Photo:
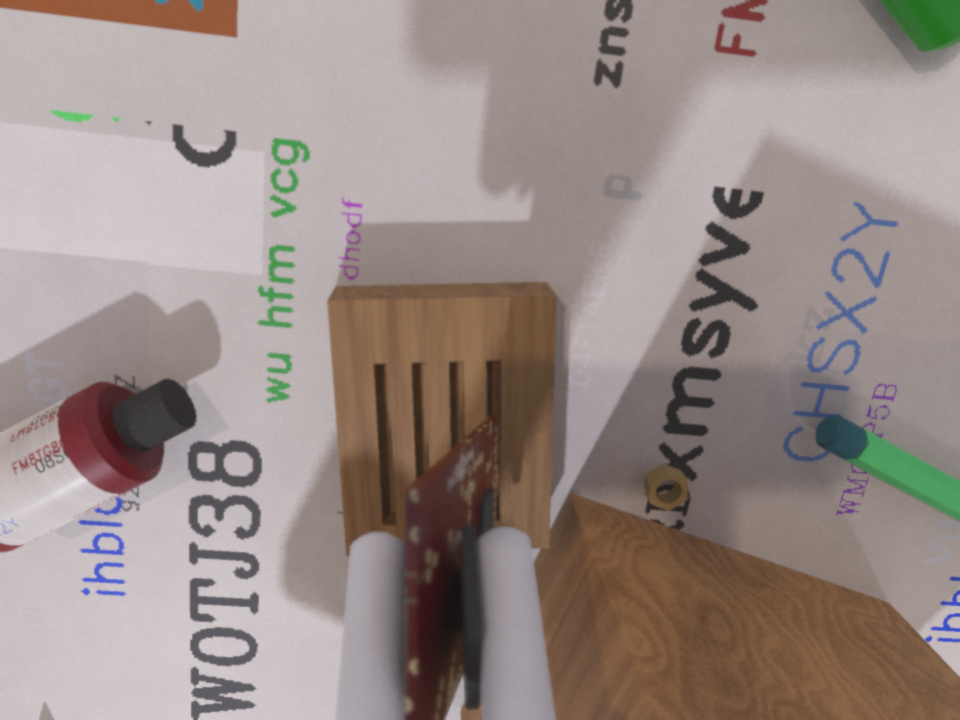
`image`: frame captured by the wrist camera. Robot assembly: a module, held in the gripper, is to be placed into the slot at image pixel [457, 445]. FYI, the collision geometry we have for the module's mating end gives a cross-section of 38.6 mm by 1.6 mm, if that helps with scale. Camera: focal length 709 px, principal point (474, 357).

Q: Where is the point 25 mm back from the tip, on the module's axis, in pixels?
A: (470, 541)

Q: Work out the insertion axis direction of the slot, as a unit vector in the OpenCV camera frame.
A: [-0.06, -0.32, 0.95]

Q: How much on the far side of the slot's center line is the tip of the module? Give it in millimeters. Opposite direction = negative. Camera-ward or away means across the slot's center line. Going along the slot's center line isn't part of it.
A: 9

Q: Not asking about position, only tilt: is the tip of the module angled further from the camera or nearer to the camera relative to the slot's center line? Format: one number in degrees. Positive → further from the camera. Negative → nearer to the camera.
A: 17

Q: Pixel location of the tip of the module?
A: (492, 505)

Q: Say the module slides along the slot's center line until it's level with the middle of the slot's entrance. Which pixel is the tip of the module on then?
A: (488, 476)

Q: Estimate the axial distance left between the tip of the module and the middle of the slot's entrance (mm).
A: 13 mm

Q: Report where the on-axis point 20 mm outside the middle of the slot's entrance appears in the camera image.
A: (461, 488)

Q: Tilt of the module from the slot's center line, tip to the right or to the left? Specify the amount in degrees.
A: right, 12 deg

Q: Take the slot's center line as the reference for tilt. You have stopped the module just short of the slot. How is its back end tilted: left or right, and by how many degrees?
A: Left, 12°

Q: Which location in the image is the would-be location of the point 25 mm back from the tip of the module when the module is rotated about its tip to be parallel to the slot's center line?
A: (504, 576)
